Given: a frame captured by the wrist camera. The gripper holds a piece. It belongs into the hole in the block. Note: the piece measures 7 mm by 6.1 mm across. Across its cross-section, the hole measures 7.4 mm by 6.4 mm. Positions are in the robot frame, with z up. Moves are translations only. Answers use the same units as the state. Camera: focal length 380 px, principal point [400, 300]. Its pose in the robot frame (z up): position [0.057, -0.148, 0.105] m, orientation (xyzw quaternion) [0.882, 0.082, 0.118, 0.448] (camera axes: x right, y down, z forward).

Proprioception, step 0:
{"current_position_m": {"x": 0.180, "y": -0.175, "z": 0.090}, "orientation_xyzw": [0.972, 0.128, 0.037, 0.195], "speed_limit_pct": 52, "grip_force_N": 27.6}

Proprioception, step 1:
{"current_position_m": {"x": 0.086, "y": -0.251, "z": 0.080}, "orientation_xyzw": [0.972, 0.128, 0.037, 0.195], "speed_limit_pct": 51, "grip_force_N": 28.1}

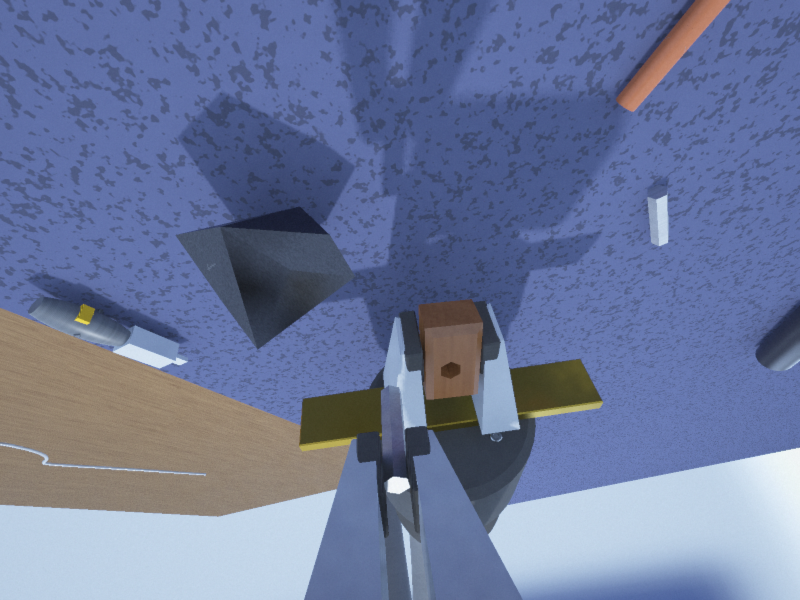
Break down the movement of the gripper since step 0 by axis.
{"x": -0.094, "y": -0.076, "z": -0.010}

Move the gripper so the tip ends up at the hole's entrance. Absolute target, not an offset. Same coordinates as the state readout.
{"x": 0.104, "y": -0.241, "z": 0.077}
